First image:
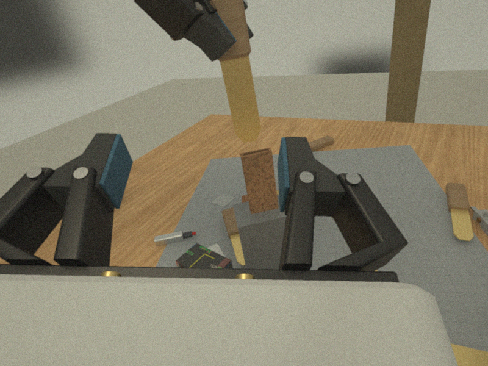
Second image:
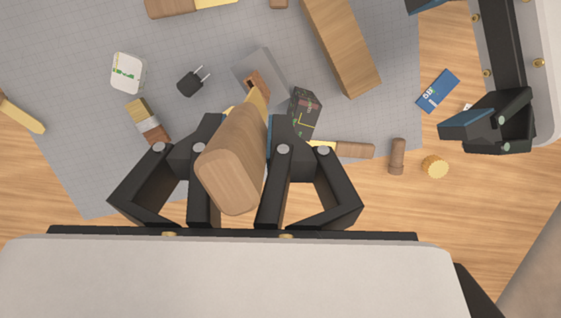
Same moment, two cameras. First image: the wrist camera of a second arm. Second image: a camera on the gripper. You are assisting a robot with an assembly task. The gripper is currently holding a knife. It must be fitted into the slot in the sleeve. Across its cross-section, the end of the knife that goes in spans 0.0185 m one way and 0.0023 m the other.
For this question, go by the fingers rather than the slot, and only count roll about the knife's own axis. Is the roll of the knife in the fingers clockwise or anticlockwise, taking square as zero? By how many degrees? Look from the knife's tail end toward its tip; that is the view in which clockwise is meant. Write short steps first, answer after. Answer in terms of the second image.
Across its tip, its midline runs from [258, 90] to [264, 103]
Square in the fingers, that would run from [261, 90] to [261, 104]
So it's rolled about 25° anticlockwise
So: 25° anticlockwise
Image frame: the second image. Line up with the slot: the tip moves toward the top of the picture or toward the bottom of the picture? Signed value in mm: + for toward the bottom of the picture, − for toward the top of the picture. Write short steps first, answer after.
Tip at [261, 97], slot at [255, 92]
Gap along the axis ≈ 10.7 mm
Pushed straight in, it lands at [262, 94]
Its miss has a component of 1.8 px toward the bottom of the picture
Scale that way ≈ 1.44 px/mm
Offset = 1.8 / 1.44 = 1.2 mm
So: -1.2
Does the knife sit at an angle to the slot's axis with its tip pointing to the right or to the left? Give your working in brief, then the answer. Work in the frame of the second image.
Tip at [261, 97]
50 mm back along its center line: [252, 120]
If it were straight, that would be at [254, 115]
The difference has a component of 2.7 px to the left
At about 2.02 px/mm, that's 2.7 / 2.02 = 1.3 mm
Its tail end leans asin(1.3 / 50) = 1° that way, so its tip points to the right
So: Right
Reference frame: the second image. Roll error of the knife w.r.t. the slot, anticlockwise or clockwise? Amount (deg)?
7° clockwise
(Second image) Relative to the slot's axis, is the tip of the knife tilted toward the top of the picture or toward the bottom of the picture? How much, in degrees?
3° up
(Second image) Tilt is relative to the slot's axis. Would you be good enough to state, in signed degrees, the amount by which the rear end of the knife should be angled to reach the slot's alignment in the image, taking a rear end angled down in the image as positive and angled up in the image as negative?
-3°
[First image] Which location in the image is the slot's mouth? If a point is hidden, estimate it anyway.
[255, 152]
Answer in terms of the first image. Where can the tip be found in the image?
[250, 141]
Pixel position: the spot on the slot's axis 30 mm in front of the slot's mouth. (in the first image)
[250, 112]
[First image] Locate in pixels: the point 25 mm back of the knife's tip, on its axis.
[243, 106]
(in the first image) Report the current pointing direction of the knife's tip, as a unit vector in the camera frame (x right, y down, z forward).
[0.19, 0.87, 0.46]
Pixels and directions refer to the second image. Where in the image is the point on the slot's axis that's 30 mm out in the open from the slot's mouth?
[251, 101]
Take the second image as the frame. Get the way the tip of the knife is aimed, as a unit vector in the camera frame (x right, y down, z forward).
[0.01, -0.43, 0.90]
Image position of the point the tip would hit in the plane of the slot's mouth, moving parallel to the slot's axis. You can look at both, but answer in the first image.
[252, 154]
